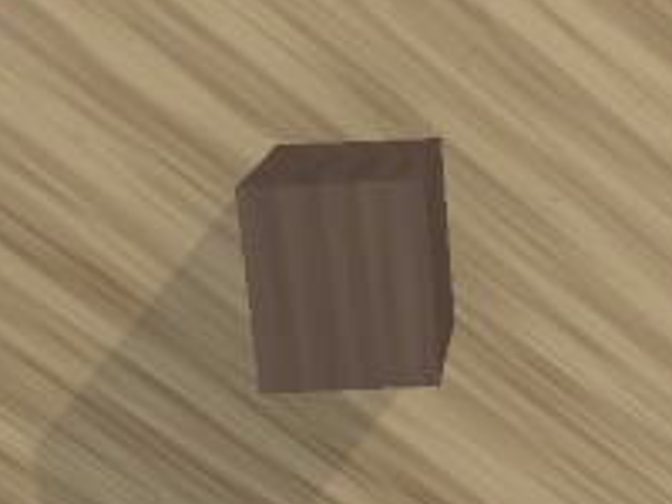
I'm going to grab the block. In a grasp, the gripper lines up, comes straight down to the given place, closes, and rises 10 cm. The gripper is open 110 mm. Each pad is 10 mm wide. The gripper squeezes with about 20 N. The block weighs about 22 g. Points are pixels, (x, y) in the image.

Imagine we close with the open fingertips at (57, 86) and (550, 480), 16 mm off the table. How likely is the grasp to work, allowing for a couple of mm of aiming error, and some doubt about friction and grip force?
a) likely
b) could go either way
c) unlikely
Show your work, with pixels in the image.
Way in: clear.
The fingers overlap it by 19 mm from their tips.
They meet a corner or a slope.
That's too steep for friction to hold.
Answer: c
